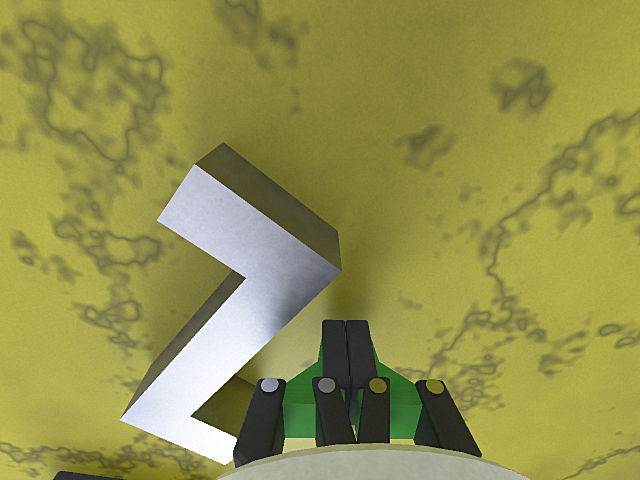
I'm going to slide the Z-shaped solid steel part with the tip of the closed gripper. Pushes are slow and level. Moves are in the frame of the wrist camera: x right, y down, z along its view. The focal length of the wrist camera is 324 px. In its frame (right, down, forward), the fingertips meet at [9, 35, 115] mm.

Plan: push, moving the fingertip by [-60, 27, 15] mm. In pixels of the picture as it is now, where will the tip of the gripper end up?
[190, 396]

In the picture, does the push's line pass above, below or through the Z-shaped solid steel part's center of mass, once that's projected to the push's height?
Below it

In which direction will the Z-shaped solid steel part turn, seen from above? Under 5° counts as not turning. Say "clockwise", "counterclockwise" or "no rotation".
clockwise
